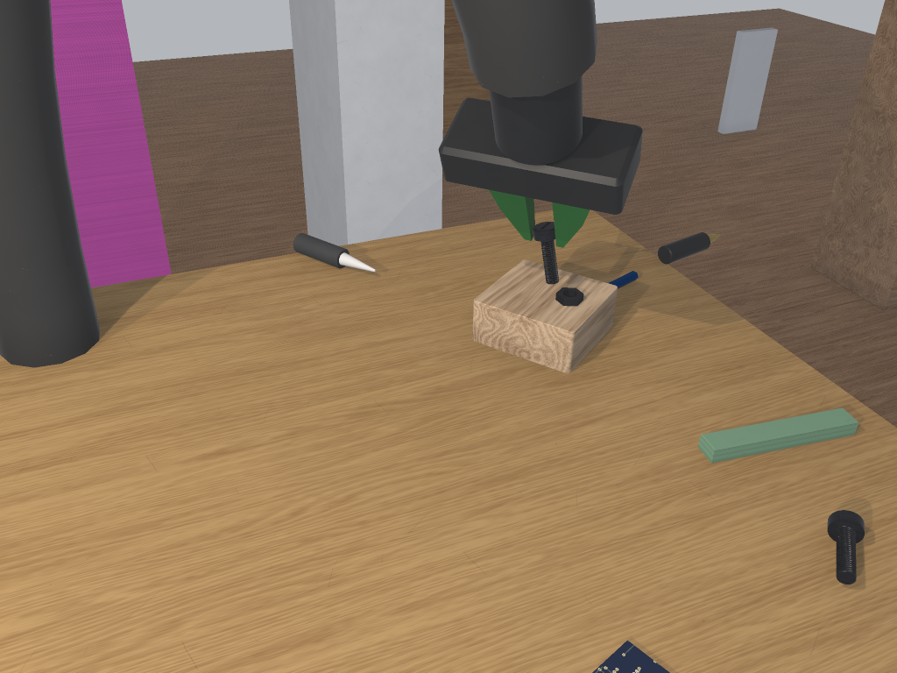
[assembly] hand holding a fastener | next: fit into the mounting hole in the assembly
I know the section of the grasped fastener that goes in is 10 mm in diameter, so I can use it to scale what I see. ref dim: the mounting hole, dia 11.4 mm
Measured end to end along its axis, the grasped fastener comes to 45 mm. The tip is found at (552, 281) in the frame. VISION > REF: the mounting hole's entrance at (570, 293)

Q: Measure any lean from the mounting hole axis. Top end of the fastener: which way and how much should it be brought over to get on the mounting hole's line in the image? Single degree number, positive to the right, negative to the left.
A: 11.4°
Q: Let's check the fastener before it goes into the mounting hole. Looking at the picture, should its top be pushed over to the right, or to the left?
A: Right
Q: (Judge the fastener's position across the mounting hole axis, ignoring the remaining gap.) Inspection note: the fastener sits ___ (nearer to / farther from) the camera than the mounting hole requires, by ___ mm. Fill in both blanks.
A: Nearer to, 5 mm
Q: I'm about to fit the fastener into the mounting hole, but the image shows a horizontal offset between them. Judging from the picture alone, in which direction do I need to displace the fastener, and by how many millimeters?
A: Right, 14 mm.
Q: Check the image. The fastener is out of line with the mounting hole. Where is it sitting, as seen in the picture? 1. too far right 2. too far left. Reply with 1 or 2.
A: 2
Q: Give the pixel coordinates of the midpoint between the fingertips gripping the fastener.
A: (545, 239)
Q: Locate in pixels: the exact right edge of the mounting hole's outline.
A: (577, 294)
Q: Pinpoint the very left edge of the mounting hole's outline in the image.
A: (562, 292)
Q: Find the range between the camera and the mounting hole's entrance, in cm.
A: 64.0 cm
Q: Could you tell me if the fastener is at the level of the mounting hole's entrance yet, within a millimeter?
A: No
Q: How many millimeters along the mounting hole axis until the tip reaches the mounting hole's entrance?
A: 11 mm
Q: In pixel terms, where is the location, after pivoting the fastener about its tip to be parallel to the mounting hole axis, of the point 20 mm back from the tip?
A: (554, 257)
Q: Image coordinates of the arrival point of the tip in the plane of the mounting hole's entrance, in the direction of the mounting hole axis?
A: (551, 295)
